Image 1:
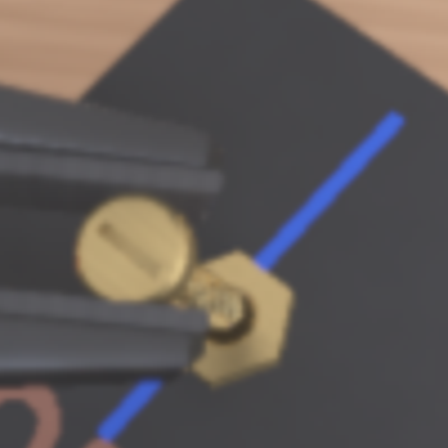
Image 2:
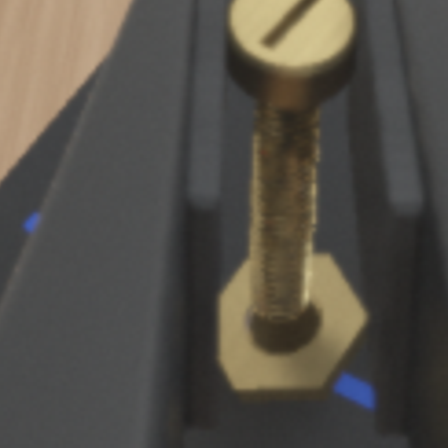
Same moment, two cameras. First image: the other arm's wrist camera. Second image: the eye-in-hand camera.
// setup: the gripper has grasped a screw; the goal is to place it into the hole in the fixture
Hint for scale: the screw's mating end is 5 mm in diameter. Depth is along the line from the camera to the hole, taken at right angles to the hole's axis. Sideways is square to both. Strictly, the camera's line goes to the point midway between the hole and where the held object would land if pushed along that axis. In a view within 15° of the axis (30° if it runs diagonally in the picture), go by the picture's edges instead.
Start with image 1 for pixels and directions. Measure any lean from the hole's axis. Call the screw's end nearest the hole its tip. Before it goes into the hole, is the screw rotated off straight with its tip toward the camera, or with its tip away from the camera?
It's rotated with its tip away from the camera.

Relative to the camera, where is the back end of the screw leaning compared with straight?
Toward the camera

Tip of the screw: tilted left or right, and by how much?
Right by 8°

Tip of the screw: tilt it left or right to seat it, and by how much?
Left by 8°

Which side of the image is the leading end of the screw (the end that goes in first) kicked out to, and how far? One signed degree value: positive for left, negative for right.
-8°
